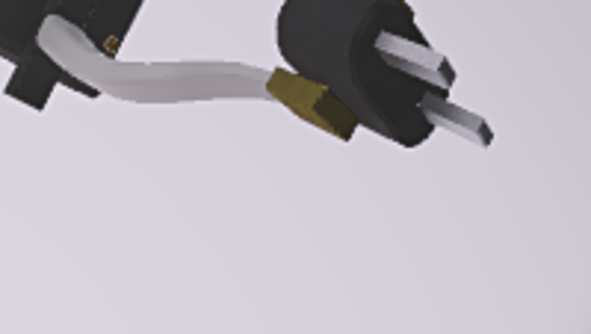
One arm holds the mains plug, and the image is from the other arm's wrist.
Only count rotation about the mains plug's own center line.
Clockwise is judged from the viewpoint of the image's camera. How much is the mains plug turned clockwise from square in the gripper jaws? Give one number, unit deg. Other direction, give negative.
+4
